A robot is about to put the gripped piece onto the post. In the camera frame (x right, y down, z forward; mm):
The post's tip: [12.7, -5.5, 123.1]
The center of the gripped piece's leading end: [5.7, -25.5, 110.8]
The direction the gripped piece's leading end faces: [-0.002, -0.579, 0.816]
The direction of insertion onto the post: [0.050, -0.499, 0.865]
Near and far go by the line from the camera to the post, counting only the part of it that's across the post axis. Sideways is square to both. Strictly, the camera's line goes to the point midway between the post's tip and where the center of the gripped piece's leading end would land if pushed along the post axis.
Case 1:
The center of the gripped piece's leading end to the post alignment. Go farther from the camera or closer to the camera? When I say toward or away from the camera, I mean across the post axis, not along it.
farther

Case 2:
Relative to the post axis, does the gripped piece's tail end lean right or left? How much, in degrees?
2.5° right

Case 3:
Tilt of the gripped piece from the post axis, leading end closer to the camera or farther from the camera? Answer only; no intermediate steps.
closer

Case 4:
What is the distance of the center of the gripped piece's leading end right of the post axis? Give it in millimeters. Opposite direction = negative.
-5.1
